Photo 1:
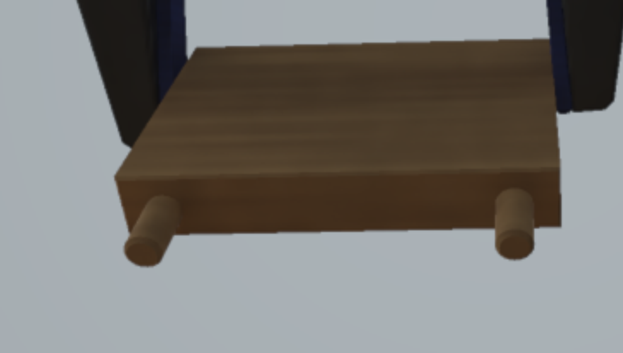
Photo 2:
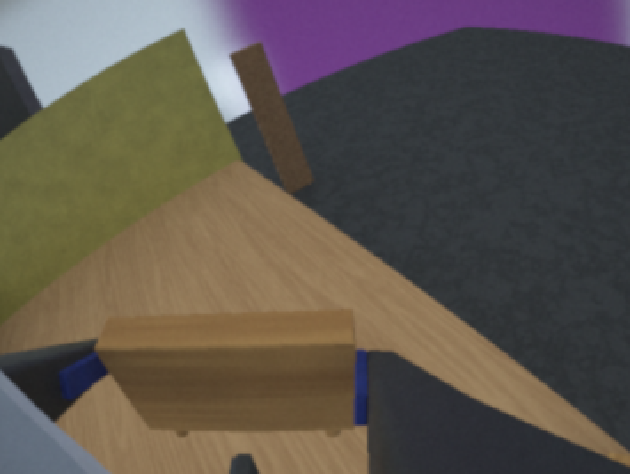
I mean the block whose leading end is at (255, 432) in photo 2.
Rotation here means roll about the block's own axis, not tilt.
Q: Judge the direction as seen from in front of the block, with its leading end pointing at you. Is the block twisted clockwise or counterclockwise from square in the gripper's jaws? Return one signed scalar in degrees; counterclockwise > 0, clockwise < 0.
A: -4
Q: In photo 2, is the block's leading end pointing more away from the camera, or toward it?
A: Away
